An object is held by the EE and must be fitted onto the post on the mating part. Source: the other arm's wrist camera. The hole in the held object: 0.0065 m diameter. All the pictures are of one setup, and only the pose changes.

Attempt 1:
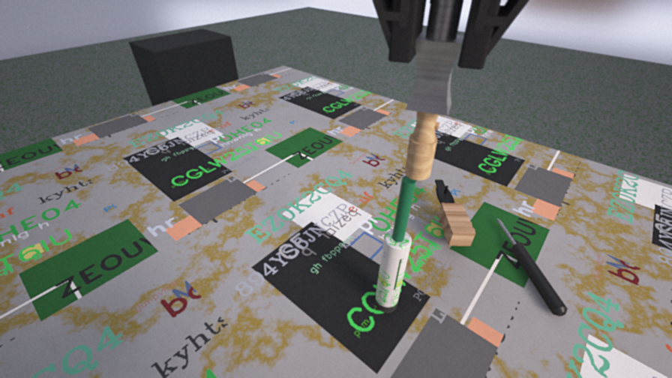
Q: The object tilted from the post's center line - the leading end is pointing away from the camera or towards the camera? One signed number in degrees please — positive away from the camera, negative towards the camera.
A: 0
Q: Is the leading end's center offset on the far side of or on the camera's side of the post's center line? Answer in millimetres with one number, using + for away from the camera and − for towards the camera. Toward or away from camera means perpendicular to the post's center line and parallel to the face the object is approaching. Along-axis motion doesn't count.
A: 1
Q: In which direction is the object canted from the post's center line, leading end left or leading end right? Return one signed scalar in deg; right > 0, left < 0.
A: 2
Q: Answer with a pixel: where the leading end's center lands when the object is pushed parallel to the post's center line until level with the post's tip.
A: (416, 179)
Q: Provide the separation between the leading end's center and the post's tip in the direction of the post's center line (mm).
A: 3 mm

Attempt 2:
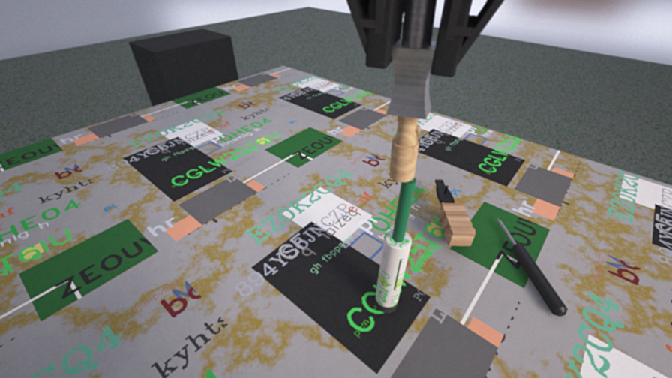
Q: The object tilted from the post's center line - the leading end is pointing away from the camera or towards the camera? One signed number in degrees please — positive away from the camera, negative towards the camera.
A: 0
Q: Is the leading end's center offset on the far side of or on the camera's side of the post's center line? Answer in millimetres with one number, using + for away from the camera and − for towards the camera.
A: 1
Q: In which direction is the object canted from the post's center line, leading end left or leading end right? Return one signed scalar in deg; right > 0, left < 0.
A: 3
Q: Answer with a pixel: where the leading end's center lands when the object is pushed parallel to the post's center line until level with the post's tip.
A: (401, 176)
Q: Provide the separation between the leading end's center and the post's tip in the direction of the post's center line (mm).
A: 0 mm
